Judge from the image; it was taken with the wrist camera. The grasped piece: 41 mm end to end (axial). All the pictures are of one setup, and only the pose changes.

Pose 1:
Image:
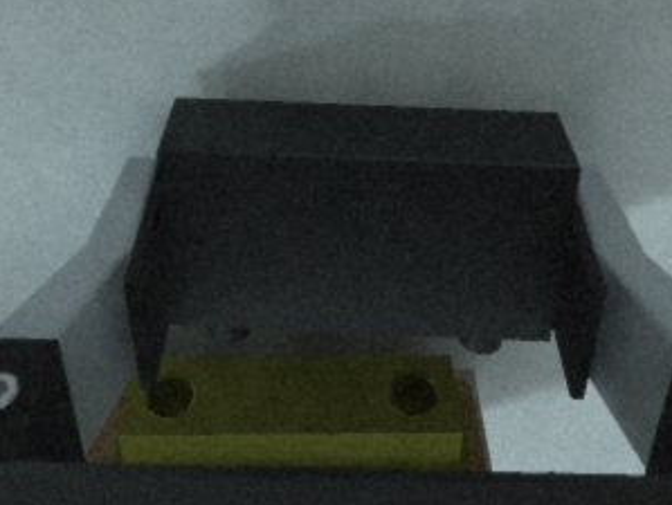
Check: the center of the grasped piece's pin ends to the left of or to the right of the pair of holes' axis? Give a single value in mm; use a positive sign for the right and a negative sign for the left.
10.9
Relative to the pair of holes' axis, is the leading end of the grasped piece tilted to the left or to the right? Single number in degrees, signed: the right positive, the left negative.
-2
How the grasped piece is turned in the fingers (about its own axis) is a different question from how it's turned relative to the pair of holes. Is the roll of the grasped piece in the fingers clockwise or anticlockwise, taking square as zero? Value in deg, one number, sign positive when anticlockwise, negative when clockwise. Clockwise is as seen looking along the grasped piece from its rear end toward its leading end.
0
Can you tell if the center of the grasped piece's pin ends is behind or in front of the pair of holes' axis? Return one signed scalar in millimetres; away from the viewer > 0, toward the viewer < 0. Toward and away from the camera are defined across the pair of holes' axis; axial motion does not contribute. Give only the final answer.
2.3
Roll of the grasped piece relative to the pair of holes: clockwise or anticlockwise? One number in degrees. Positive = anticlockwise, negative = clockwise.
-2
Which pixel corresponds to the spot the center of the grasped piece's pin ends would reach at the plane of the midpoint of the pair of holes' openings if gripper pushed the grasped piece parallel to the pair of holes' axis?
(353, 381)

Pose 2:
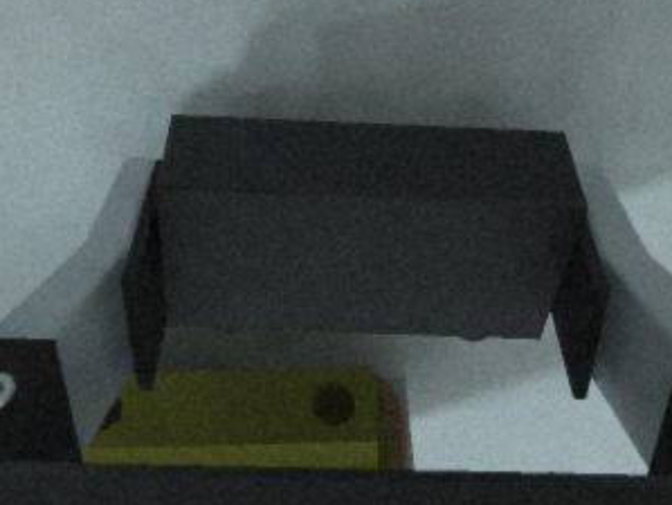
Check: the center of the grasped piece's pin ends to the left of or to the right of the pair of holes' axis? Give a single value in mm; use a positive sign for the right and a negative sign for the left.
24.6
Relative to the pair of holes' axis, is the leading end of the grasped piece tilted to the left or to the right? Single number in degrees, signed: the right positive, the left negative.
-4
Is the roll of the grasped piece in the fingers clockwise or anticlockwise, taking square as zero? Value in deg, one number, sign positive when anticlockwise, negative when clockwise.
1
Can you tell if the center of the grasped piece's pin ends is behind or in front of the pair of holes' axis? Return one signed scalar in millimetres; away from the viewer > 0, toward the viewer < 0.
1.0
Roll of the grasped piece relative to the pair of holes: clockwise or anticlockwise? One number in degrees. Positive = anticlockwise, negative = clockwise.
0
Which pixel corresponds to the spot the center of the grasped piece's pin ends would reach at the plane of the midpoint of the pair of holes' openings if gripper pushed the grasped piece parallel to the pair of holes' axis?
(351, 385)

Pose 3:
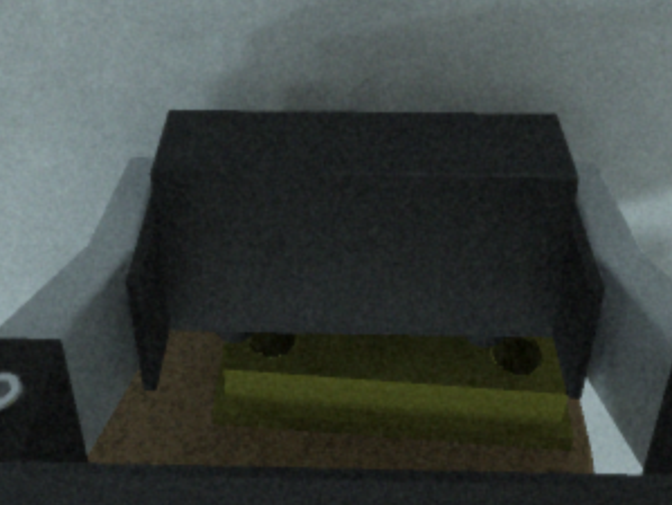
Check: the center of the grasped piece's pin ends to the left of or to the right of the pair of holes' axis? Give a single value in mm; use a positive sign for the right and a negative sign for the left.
-6.3
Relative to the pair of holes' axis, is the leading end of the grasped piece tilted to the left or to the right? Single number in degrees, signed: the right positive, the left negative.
2
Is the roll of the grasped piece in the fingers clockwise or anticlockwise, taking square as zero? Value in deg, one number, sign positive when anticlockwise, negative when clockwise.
0
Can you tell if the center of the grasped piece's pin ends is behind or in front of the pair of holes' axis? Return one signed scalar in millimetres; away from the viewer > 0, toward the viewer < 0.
-1.2
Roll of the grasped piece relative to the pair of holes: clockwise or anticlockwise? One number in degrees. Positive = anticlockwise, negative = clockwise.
2
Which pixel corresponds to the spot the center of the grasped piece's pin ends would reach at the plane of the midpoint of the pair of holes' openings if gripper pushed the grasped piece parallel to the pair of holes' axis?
(357, 344)

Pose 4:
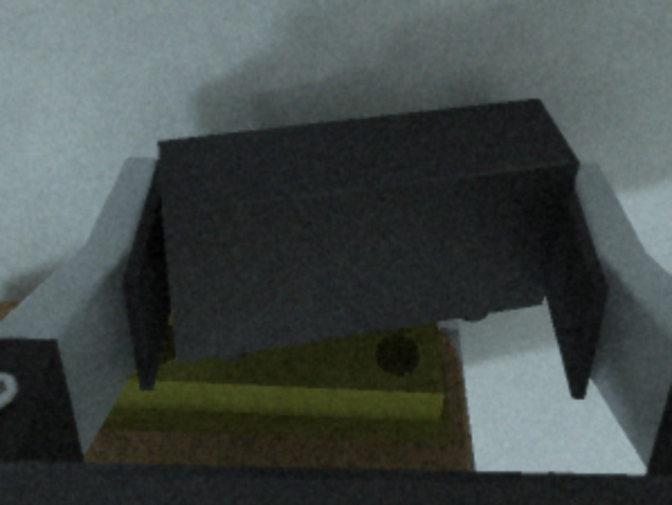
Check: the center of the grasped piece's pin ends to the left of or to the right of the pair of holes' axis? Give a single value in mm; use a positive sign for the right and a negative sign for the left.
12.7
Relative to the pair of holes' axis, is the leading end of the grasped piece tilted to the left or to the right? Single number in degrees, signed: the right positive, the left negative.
0
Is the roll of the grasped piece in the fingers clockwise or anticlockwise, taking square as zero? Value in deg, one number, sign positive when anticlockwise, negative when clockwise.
13
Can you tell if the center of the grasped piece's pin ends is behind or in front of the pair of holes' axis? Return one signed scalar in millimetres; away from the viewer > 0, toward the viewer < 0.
-0.1
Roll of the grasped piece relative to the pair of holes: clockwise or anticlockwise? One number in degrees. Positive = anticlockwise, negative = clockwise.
13
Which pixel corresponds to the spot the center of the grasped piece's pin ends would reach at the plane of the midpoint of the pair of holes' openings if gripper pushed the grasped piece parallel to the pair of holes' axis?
(351, 351)

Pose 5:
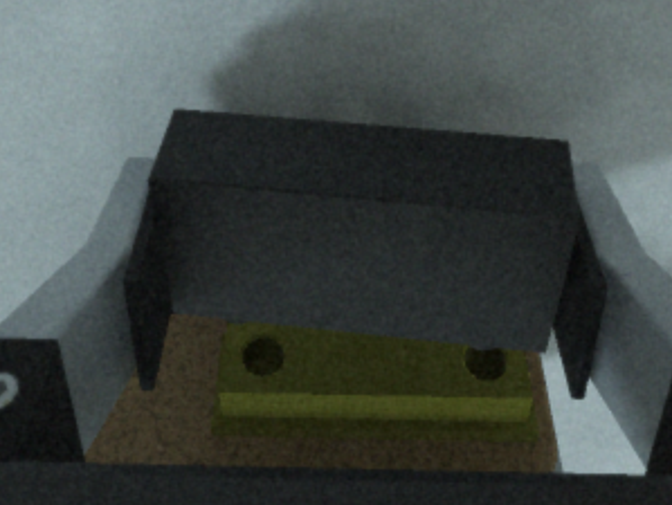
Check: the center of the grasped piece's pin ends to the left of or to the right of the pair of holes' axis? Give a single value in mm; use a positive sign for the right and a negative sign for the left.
-3.1
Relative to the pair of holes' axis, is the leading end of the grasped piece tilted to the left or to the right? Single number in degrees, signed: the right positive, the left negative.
0
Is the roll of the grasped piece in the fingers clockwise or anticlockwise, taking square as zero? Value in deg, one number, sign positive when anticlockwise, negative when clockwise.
-6
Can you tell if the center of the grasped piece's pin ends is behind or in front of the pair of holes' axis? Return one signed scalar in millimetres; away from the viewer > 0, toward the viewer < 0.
-3.7
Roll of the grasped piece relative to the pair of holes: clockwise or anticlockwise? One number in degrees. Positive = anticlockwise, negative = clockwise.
-6
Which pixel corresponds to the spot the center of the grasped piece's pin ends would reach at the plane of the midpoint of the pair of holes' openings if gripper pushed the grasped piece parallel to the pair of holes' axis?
(357, 374)

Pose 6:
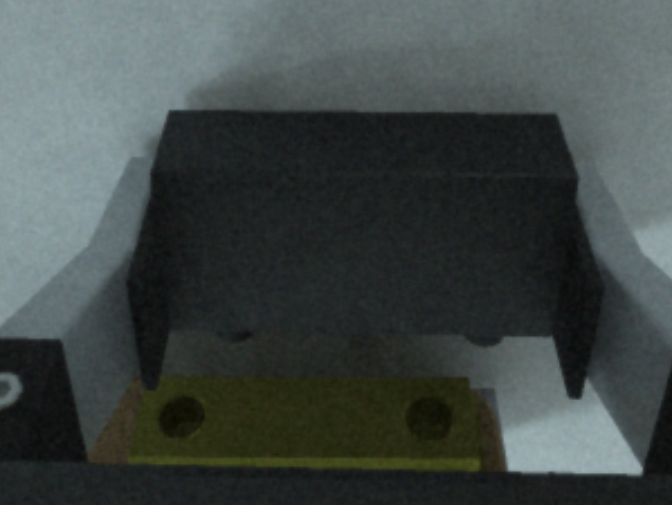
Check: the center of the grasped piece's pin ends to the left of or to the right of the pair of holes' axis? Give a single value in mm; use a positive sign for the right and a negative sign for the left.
9.8
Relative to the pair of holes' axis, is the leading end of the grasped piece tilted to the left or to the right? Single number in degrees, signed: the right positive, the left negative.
-1
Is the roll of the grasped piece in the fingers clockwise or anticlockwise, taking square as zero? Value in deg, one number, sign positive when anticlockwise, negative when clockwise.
0
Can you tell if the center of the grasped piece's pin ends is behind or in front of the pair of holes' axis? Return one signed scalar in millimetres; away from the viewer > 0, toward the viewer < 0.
7.6
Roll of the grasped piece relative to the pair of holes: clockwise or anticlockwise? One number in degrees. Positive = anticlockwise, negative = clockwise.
0
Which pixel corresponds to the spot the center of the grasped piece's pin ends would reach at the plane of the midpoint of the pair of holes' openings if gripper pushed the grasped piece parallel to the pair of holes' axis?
(359, 373)
